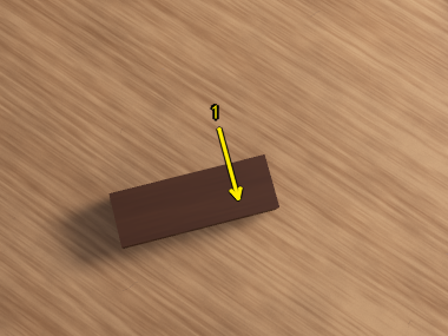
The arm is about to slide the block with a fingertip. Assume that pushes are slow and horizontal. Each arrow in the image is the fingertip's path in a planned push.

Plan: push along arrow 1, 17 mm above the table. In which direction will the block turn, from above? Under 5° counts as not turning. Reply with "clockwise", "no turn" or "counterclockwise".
clockwise
